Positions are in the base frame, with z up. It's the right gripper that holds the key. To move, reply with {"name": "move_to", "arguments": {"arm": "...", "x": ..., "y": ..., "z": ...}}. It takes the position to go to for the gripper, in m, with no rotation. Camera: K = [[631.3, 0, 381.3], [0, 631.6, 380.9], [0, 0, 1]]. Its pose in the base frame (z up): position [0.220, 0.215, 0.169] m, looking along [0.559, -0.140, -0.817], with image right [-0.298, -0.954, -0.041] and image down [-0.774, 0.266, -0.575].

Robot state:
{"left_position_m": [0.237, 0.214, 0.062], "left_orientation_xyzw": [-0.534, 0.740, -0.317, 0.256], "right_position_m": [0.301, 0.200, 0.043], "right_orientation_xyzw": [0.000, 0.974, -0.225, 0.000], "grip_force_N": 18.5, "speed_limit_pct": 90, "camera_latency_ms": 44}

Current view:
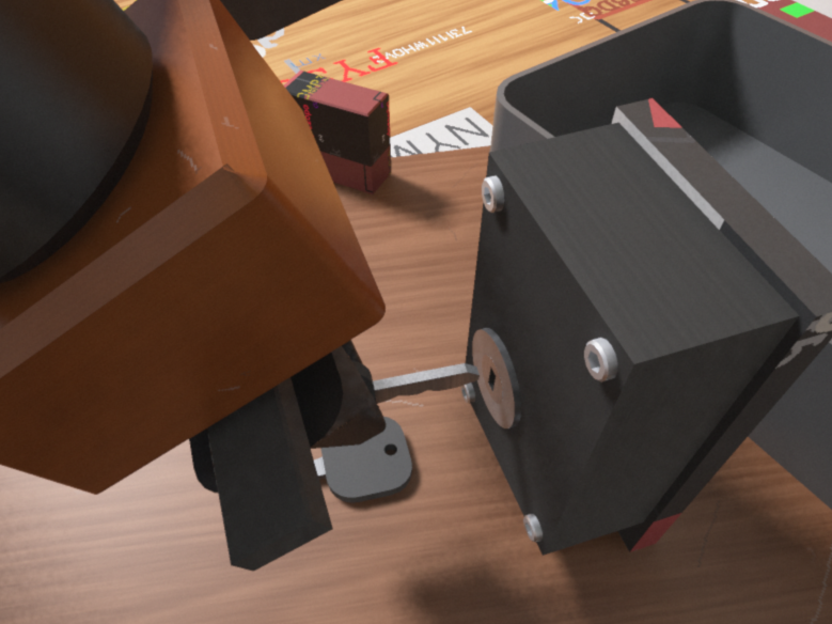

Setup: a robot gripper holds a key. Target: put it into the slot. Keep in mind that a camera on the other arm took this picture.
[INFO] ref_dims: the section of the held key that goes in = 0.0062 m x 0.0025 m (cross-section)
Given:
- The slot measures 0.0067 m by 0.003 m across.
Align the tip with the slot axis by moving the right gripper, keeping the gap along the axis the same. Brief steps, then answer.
Now at [0.301, 0.200, 0.043]
Move by [0.000, 0.000, -0.004]
x: 0.301 + 0.000 = 0.301
y: 0.200 + 0.000 = 0.200
z: 0.043 - 0.004 = 0.039
Answer: {"name": "move_to", "arguments": {"arm": "right", "x": 0.301, "y": 0.200, "z": 0.039}}

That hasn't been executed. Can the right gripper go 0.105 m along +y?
{"name": "move_to", "arguments": {"arm": "right", "x": 0.301, "y": 0.305, "z": 0.043}}
